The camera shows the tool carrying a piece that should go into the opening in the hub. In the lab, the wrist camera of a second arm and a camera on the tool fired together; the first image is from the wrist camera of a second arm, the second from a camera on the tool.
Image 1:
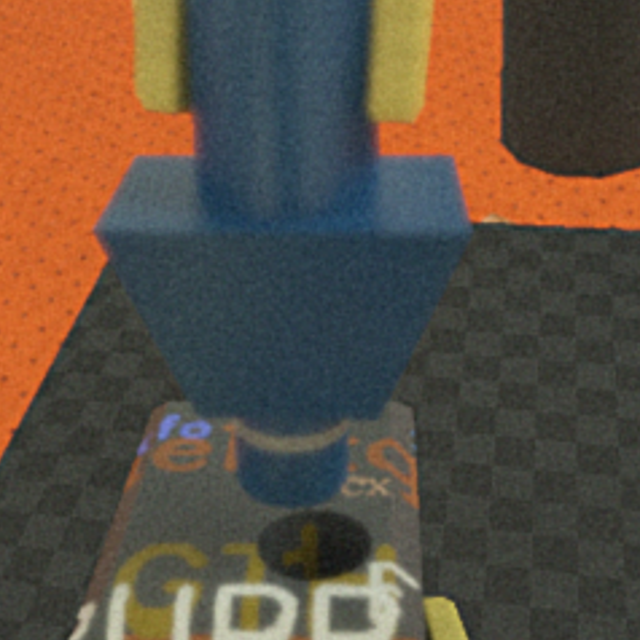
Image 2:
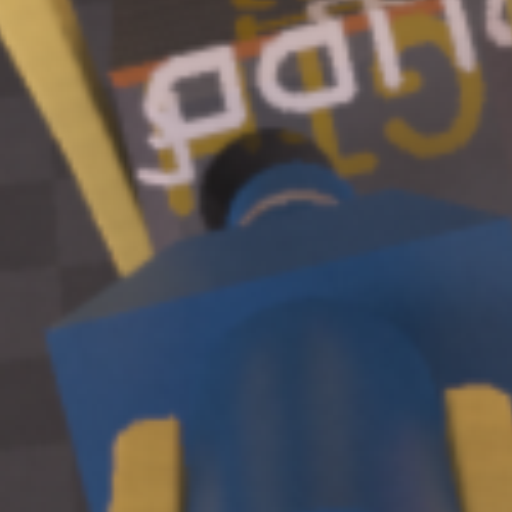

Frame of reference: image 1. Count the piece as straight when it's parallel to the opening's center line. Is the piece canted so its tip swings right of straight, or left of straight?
Left

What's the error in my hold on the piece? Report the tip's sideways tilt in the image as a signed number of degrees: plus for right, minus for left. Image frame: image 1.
-2.1°

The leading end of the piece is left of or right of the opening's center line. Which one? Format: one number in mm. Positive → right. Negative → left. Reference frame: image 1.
-1

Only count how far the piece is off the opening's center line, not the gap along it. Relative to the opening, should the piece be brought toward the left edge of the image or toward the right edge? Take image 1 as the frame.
It should be brought toward the right edge.

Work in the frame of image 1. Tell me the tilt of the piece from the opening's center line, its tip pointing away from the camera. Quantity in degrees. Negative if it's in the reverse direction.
0.5
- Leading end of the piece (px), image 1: x=292, y=476
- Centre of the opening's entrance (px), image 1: x=314, y=543
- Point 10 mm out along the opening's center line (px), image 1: x=307, y=432
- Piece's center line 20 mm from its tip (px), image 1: x=287, y=233
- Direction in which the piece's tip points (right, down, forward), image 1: [0.02, 0.94, 0.34]
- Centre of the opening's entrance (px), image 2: x=270, y=196
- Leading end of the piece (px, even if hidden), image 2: x=296, y=227
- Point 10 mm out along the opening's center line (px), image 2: x=280, y=263
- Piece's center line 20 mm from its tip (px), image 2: x=310, y=386
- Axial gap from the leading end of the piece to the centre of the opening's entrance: 6 mm
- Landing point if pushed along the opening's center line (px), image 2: x=289, y=186
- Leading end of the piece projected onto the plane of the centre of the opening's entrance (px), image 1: x=296, y=546
